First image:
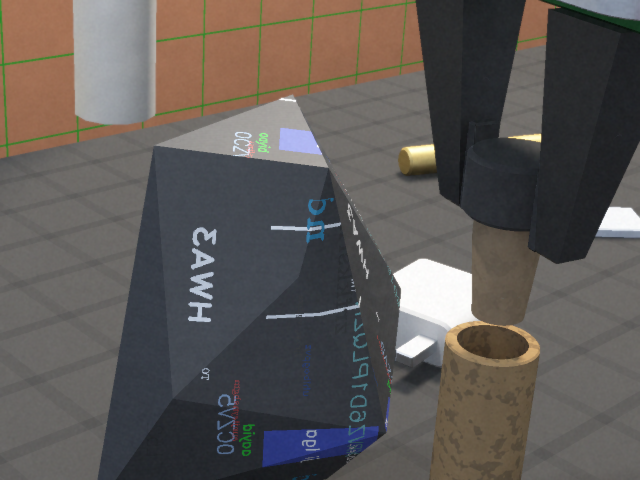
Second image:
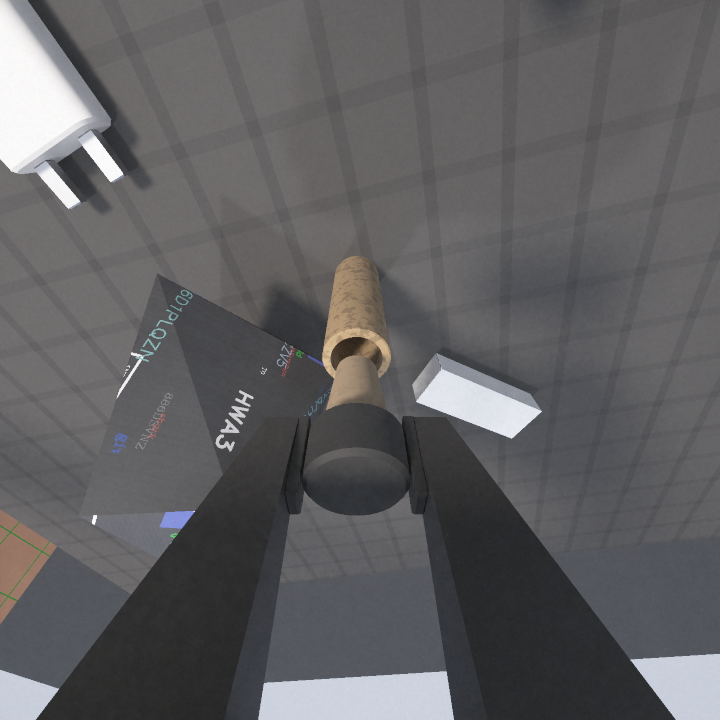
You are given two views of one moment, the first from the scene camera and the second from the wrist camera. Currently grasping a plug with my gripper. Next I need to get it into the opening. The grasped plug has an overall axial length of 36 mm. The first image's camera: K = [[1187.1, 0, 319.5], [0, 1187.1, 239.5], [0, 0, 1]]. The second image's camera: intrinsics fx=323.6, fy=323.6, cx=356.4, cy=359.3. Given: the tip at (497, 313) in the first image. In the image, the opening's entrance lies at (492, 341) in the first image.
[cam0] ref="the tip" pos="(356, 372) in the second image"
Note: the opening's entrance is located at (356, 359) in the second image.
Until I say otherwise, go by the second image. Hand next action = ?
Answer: It's lined up and straight, so guide it straight in.
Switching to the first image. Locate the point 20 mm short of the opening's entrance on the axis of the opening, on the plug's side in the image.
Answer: (504, 256)
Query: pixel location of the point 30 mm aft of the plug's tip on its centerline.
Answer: (515, 180)
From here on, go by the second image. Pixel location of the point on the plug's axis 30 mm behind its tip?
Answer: (356, 462)
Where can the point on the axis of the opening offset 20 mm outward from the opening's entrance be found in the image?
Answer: (356, 405)
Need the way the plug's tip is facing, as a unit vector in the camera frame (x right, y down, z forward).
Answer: [0.00, -0.57, 0.82]
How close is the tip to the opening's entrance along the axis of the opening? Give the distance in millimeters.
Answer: 6.7 mm
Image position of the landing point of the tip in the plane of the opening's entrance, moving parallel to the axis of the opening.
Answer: (356, 358)
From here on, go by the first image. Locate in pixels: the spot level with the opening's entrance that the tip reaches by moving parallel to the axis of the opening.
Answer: (493, 341)
